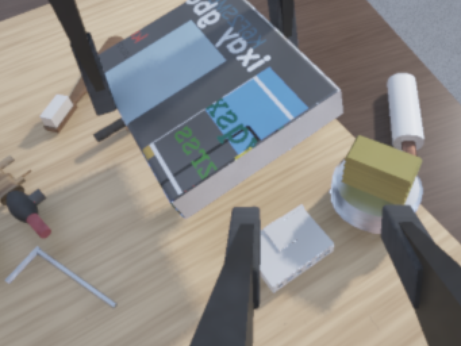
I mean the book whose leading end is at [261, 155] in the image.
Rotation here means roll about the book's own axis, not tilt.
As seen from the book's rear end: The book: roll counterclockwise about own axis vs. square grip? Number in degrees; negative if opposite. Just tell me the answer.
-14

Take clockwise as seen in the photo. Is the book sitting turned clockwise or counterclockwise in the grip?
counterclockwise

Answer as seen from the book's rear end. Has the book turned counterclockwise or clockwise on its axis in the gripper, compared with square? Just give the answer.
clockwise

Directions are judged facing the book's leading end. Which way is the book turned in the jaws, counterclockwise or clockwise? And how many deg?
14° counterclockwise
